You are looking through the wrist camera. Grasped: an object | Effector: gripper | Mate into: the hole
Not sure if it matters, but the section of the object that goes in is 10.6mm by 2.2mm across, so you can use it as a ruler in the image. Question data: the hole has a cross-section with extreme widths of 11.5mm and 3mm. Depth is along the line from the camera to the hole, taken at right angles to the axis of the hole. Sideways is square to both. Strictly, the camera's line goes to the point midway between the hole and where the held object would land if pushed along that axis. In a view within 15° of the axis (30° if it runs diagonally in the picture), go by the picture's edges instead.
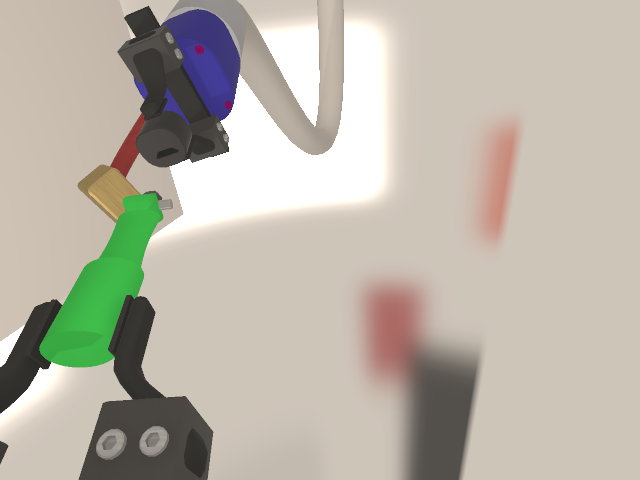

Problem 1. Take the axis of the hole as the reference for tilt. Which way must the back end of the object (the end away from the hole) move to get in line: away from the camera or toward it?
Away from the camera
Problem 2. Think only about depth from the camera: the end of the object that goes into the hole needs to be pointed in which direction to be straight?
Toward the camera
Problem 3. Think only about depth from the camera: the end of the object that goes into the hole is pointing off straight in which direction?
Away from the camera
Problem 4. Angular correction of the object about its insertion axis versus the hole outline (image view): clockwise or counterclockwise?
counterclockwise
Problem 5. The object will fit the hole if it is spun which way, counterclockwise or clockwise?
counterclockwise
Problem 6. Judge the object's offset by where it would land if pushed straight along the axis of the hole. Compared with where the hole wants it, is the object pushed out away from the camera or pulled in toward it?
Pushed out
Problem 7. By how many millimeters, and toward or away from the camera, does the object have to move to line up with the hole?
4.5 mm toward the camera.
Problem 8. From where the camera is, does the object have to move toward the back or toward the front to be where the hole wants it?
front
